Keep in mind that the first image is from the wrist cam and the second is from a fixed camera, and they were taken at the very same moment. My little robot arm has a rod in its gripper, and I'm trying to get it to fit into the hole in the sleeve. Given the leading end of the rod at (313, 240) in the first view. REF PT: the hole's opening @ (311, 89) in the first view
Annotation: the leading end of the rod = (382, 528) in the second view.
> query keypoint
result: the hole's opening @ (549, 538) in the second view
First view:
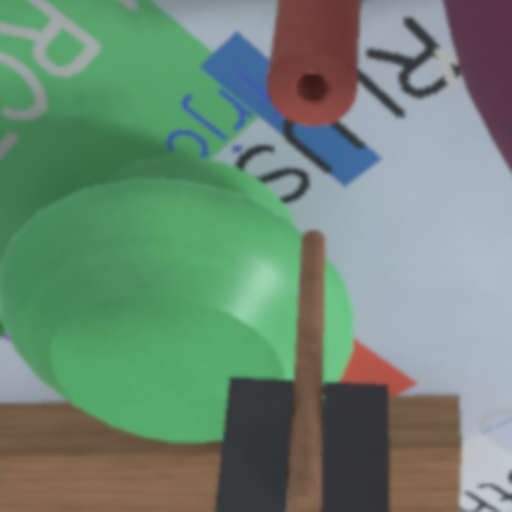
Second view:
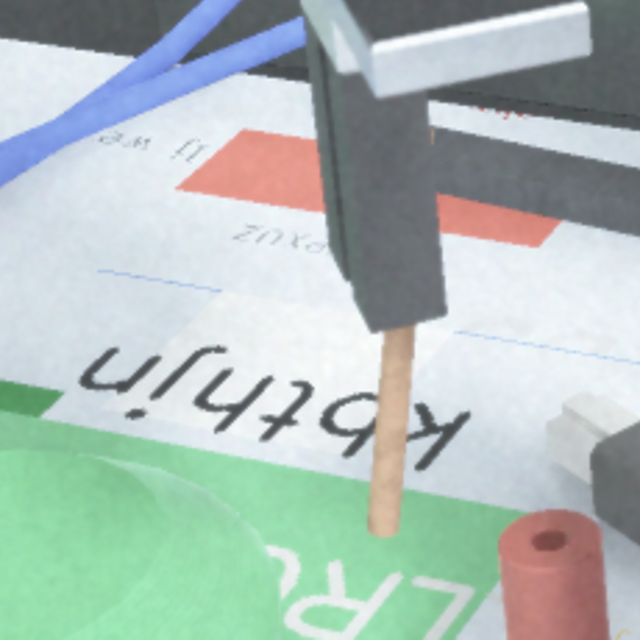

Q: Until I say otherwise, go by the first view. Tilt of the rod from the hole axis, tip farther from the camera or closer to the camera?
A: farther
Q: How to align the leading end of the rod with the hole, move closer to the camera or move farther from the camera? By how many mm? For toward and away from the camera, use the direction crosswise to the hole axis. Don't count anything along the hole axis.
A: closer, 22.2 mm
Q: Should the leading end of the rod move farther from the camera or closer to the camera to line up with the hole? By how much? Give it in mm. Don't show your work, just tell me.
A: closer, 22.2 mm
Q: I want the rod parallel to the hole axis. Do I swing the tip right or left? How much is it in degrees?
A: right, 1.3 degrees
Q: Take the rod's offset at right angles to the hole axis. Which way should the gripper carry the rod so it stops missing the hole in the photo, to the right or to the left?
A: It should carry it to the left.
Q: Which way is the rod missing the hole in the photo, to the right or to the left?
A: It's missing it to the right.
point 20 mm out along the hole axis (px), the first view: (304, 175)
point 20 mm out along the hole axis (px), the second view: (538, 411)
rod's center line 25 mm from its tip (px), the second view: (397, 361)
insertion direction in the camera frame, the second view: [0.03, 0.92, 0.40]
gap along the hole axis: 9.4 mm
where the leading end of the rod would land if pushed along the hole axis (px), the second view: (389, 587)
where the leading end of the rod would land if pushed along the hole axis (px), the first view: (316, 202)
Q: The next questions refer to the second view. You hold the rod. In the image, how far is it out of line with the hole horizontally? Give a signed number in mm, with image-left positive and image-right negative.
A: +21.5 mm
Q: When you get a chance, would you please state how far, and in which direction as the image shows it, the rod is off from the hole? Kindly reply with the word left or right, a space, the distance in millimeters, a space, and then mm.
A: left 21.5 mm
